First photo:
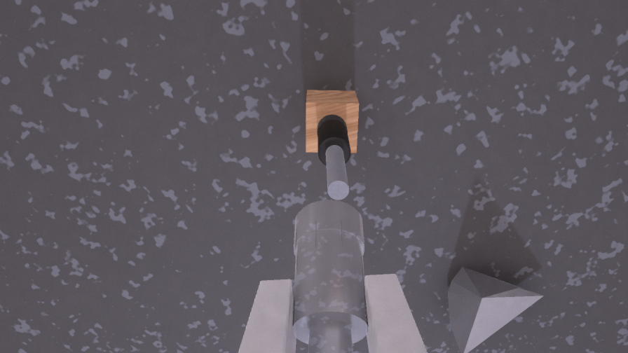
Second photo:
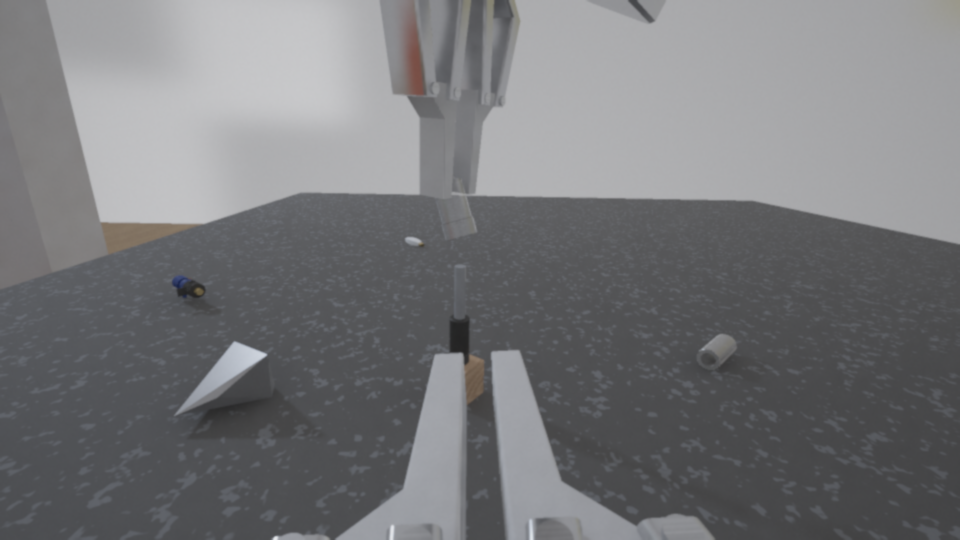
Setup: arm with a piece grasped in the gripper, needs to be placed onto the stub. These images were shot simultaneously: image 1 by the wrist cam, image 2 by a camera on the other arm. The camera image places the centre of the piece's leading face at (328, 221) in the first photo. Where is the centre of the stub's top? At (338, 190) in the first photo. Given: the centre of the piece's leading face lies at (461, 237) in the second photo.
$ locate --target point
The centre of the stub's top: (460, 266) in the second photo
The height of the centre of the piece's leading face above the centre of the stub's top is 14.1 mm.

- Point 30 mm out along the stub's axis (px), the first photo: (344, 253)
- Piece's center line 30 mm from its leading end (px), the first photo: (330, 342)
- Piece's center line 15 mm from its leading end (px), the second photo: (453, 207)
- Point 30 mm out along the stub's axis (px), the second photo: (460, 206)
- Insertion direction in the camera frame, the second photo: [-0.02, 0.96, 0.29]
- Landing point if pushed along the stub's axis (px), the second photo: (461, 264)
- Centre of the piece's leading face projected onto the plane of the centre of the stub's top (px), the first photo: (327, 195)
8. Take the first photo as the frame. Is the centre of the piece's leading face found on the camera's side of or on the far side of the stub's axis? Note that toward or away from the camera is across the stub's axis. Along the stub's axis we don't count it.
Far side
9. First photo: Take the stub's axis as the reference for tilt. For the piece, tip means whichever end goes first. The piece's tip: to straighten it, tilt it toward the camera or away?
Away, by 21°.
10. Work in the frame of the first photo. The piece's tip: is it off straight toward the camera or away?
Toward, by 21°.
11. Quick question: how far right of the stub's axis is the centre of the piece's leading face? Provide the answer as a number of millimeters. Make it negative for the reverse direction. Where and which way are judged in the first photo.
-3.0
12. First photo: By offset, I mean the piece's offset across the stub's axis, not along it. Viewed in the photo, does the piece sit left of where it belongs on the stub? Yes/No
Yes
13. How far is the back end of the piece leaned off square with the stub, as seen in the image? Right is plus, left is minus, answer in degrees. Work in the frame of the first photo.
-2°
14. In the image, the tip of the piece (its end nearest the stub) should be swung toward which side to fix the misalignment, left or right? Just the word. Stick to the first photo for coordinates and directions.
left
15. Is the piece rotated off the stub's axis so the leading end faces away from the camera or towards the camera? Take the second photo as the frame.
Towards
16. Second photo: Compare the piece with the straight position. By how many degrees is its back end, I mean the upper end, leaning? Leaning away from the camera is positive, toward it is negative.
+14°
